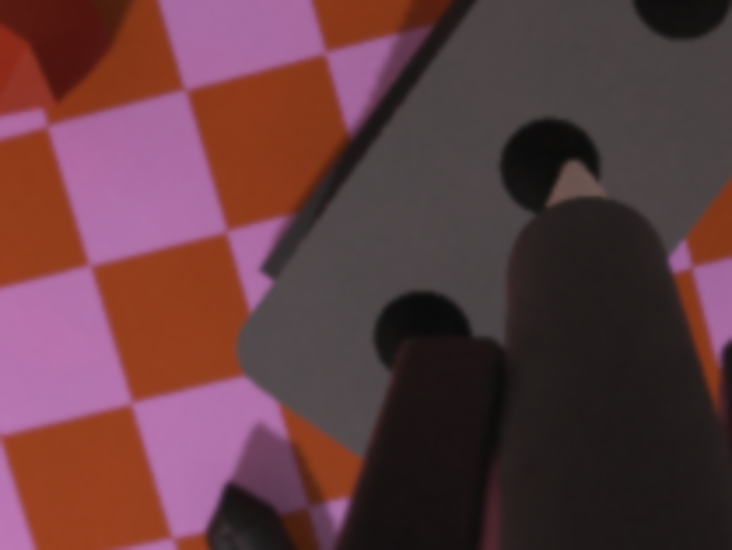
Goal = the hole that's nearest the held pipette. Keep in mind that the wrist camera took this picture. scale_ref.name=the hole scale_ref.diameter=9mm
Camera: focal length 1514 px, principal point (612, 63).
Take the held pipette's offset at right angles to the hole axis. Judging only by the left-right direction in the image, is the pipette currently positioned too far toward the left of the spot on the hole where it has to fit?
No
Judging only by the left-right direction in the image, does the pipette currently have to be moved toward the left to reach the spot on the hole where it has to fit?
Yes
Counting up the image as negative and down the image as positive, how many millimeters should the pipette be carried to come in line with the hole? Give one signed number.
+2 mm
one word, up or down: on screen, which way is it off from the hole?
up
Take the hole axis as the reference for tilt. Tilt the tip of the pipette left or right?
Right
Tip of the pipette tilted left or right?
Left
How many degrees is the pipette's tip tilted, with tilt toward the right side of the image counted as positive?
-3°
